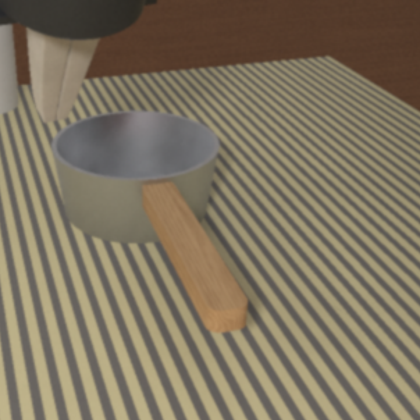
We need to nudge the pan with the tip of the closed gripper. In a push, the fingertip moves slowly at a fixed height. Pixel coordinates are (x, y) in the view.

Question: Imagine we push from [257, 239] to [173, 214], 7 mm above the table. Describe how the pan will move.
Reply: It slides along with almost no turn.

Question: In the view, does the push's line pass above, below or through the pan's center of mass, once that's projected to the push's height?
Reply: Through it

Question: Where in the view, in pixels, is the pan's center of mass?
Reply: [139, 188]
